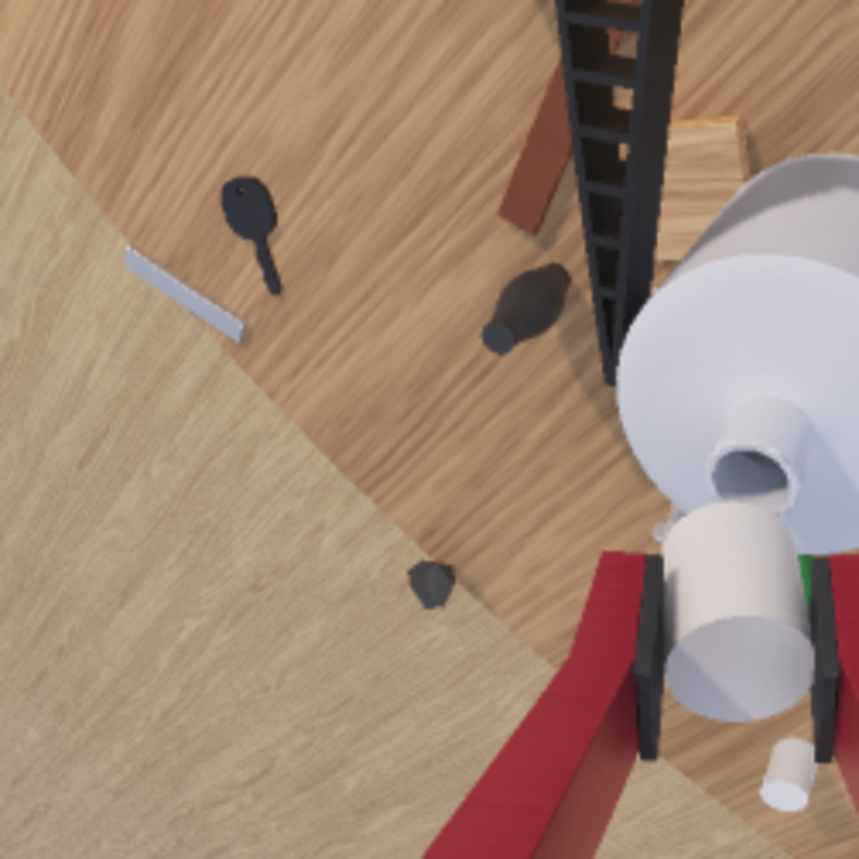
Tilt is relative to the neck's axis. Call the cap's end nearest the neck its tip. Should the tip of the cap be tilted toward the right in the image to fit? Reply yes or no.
yes
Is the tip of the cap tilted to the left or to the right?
The tip is tilted to the left.
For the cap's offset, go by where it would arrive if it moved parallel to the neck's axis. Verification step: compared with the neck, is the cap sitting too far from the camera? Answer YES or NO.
YES
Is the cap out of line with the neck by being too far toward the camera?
No
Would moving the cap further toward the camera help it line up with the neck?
Yes
